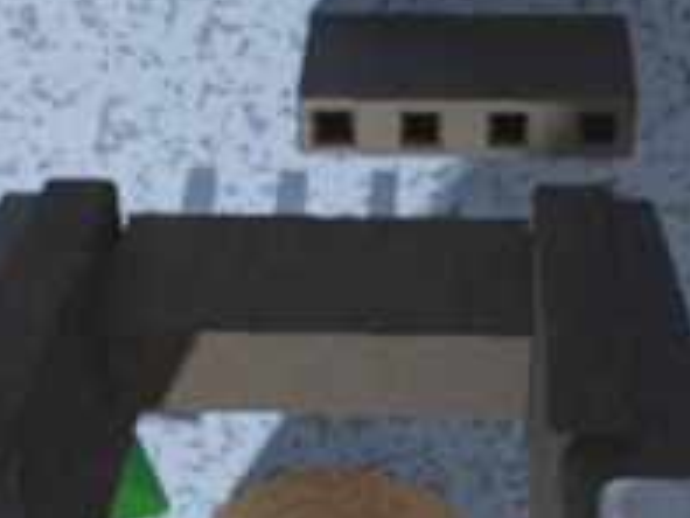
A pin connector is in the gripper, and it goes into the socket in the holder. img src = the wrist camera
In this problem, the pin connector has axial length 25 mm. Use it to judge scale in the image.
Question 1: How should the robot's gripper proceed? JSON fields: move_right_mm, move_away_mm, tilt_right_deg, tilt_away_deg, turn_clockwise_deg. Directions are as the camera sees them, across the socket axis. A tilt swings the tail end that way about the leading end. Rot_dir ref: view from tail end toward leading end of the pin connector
{"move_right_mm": 11.0, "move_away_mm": -1.6, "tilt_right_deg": 0, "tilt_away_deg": 1, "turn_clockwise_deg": 0}
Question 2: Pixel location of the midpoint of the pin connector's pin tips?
(339, 180)
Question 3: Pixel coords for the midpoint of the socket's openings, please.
(465, 129)
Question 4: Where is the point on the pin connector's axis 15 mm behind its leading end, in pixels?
(327, 290)
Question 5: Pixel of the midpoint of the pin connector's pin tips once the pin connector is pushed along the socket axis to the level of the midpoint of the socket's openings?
(344, 135)
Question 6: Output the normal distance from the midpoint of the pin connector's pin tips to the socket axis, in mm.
11.1
